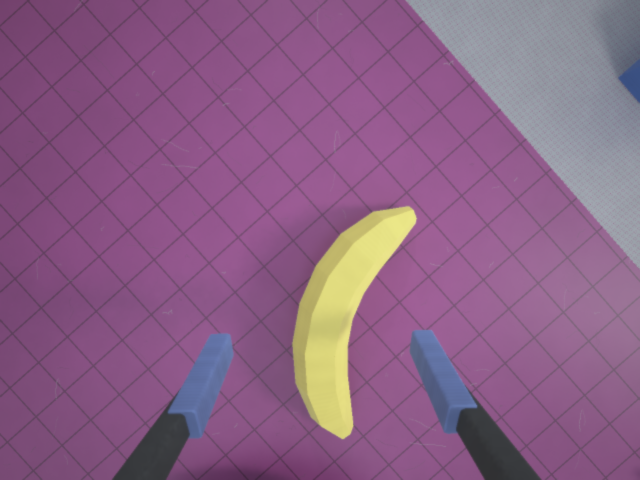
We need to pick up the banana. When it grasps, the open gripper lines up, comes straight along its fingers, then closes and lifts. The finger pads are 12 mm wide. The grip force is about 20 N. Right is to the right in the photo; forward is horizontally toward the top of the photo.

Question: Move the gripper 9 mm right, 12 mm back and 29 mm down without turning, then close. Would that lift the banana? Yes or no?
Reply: Yes

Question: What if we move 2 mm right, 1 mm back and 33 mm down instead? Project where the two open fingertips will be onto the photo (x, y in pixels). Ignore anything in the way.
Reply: [252, 325] and [396, 322]

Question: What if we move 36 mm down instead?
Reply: [250, 322] and [391, 319]

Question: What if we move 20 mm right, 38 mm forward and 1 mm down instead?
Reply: [270, 271] and [448, 268]
